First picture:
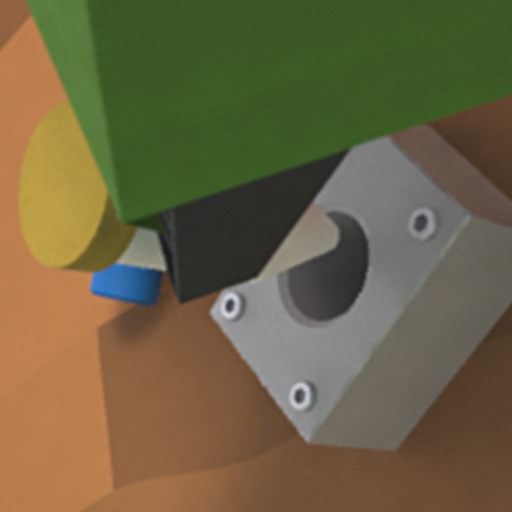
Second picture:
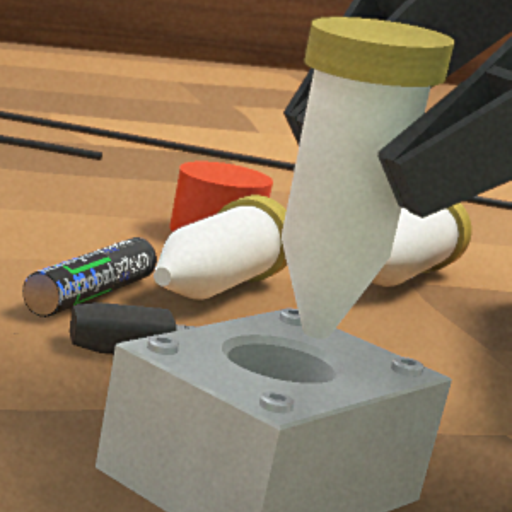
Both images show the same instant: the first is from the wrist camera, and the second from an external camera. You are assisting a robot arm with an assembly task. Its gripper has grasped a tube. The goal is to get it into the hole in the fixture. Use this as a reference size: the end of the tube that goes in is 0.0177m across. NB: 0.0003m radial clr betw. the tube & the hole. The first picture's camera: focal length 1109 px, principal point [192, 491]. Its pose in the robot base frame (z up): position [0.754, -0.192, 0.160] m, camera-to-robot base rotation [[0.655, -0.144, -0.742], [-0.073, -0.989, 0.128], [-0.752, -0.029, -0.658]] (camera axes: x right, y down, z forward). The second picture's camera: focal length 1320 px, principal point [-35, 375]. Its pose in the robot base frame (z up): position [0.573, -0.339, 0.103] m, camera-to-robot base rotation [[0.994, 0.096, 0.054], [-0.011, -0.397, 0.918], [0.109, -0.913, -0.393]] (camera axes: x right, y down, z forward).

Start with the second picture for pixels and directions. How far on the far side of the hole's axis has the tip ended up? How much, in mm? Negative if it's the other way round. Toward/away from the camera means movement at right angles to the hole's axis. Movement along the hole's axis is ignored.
4
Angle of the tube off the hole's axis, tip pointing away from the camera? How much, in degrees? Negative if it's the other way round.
3
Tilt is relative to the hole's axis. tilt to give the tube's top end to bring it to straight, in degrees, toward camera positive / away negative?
-3°
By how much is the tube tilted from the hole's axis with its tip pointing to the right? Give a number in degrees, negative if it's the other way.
1
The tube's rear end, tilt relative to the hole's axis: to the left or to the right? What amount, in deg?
left, 1°
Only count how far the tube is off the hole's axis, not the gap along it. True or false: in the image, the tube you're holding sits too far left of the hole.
False
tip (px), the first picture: [328, 236]
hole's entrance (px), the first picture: [322, 265]
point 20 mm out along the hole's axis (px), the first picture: [234, 244]
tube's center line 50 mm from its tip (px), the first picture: [66, 186]
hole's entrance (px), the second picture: [282, 358]
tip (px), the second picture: [316, 333]
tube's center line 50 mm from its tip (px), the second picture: [381, 36]
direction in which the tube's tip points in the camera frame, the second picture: [-0.08, 0.90, 0.43]
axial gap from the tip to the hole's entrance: 4 mm
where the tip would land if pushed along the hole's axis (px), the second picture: [311, 355]
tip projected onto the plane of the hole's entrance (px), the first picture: [346, 241]
